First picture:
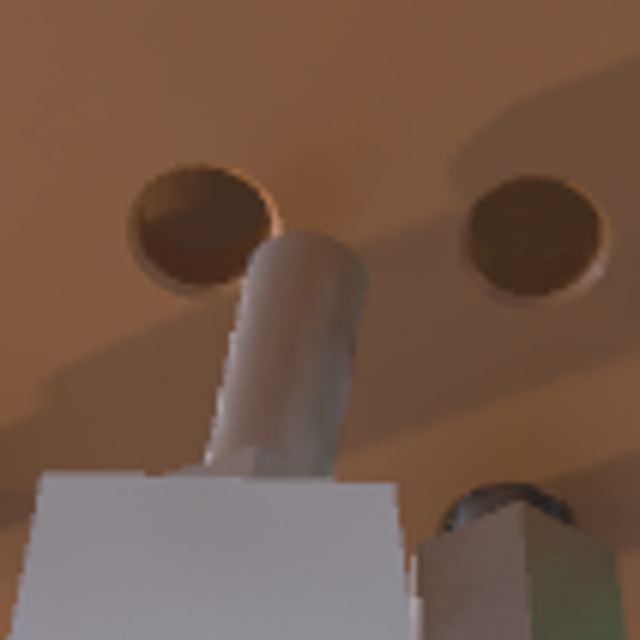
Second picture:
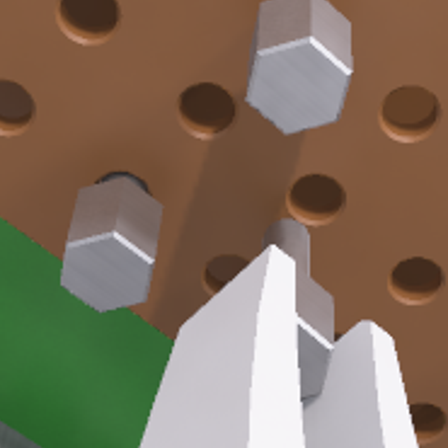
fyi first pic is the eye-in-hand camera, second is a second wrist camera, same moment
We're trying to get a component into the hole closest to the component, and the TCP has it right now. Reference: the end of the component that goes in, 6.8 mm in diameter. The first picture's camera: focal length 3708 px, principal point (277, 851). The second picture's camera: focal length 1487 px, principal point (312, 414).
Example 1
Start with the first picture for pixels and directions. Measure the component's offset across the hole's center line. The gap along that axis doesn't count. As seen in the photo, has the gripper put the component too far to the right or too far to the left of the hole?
It has put it too far to the right.

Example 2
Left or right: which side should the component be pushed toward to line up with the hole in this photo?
left

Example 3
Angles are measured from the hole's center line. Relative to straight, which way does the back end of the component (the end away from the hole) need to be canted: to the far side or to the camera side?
Camera side

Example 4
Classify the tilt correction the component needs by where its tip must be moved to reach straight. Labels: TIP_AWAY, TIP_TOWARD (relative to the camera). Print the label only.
TIP_AWAY

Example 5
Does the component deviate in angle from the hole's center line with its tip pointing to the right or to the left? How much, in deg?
right, 7°

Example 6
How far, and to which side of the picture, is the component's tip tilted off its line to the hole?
7° to the right

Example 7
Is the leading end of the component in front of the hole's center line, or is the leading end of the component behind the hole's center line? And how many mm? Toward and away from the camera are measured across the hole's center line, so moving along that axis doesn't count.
behind, 0.3 mm

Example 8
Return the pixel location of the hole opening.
(204, 232)

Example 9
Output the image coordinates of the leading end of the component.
(308, 273)

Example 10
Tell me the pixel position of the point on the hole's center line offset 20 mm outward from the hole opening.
(196, 424)

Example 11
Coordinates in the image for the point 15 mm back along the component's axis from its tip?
(274, 442)

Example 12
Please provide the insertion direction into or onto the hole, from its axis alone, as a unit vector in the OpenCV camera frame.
[0.00, -0.64, 0.77]

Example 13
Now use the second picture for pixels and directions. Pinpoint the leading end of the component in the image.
(286, 239)

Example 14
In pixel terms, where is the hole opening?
(316, 199)

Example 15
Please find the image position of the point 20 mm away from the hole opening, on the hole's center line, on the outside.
(315, 278)

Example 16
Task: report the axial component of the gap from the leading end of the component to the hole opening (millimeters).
3.8 mm

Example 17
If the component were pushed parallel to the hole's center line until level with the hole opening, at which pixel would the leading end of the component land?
(287, 224)

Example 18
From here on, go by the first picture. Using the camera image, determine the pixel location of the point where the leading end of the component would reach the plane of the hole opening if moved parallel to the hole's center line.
(308, 238)
